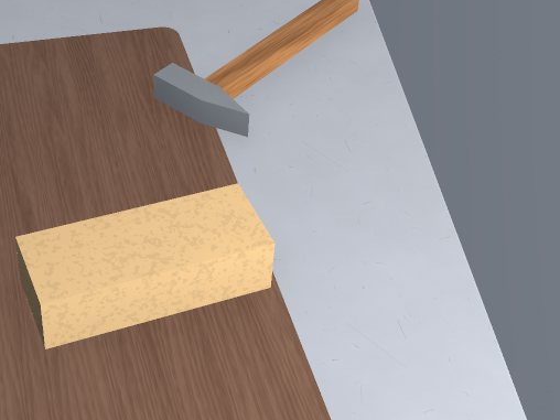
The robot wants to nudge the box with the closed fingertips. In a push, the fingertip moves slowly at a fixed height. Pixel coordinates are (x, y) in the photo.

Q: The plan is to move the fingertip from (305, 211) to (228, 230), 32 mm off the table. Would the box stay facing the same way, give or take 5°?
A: Yes.
